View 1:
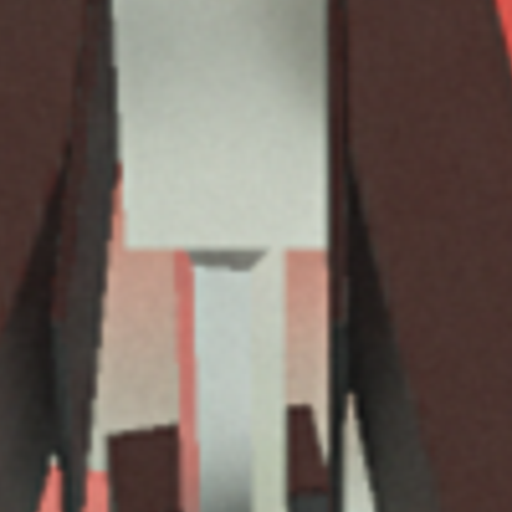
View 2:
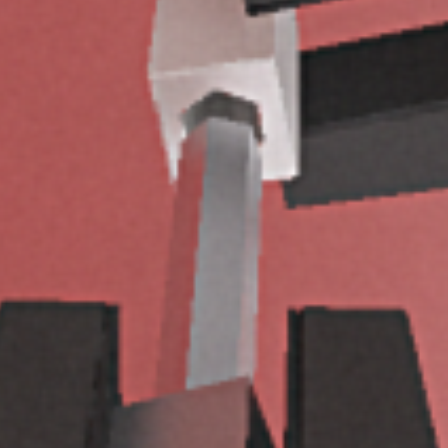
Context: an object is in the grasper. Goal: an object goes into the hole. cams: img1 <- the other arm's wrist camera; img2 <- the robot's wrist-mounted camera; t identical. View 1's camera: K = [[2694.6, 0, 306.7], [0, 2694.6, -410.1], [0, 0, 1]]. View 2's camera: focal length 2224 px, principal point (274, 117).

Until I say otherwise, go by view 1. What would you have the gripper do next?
Turn the object 7 degrees clockwise, as seen from its tail end. Then guide it straight in.
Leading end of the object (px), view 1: (228, 232)
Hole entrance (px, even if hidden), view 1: (227, 185)
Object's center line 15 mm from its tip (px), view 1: (231, 379)
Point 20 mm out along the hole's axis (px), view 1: (232, 385)
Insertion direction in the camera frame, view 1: [0.00, -0.83, -0.55]
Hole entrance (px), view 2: (222, 128)
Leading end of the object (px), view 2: (221, 151)
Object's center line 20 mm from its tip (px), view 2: (213, 268)
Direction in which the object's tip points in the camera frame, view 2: [0.01, -0.48, 0.88]
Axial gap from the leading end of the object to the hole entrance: 4.4 mm
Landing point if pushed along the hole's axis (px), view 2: (222, 128)
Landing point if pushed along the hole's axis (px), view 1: (227, 185)
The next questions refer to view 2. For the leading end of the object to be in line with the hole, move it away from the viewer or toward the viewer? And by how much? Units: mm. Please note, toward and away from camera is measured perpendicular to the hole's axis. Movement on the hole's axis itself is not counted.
0.0 mm
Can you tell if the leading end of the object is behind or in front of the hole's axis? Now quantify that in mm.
0.0 mm
